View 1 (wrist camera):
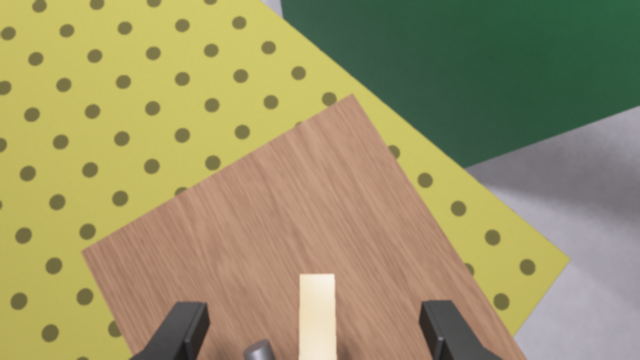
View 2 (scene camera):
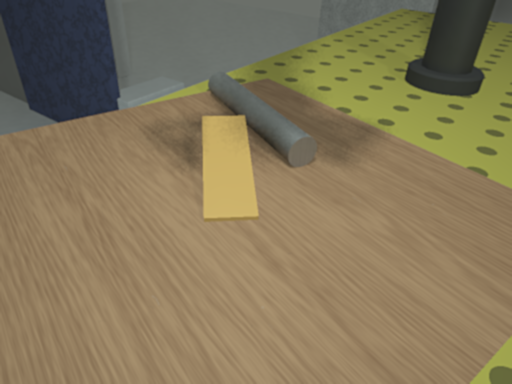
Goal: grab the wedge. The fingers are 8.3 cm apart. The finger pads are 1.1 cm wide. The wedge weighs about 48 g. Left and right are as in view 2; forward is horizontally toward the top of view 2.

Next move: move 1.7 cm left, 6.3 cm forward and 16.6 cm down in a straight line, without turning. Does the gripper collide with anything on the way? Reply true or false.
false
